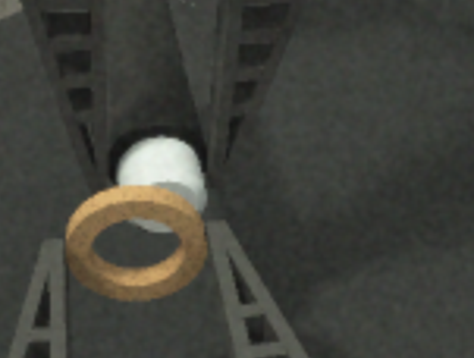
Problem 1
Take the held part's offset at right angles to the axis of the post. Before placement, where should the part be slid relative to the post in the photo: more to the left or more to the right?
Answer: It should be slid more to the right.
